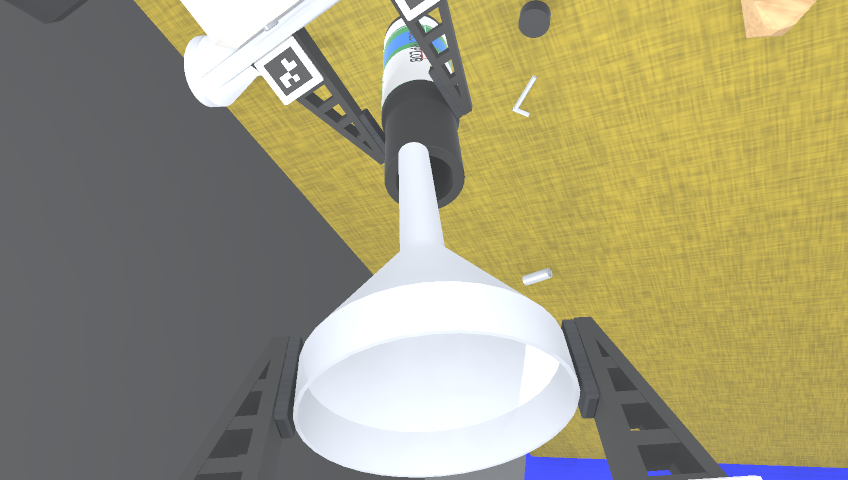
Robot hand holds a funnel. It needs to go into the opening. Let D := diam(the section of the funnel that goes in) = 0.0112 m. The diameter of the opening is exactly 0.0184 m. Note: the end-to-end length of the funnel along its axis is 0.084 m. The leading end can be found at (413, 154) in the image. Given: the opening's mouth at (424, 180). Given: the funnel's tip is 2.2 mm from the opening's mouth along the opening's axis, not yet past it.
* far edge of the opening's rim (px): (425, 203)
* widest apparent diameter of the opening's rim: 59 px
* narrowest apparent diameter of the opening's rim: 48 px
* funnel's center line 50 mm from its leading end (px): (425, 281)
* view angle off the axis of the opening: 35.4 degrees
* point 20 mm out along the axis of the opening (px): (427, 221)
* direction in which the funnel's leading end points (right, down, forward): [-0.08, -0.69, 0.72]
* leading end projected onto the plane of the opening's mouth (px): (413, 150)

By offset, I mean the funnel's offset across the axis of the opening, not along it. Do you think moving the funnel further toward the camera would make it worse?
Yes

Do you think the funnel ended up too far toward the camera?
Yes

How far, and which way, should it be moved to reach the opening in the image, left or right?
3 mm right

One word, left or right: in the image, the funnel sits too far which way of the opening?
left

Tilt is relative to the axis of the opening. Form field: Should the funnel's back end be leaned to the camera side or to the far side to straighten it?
The back end should be leaned 2.5° to the camera side.

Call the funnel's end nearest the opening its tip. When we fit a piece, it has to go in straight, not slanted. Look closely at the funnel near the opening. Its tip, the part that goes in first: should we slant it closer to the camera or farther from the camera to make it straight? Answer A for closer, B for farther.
B

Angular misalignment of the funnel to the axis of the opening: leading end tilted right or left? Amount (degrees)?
left, 1.6 degrees

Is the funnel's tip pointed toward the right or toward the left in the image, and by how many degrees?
Toward the left, 1.6°
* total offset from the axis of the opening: 0.011 m
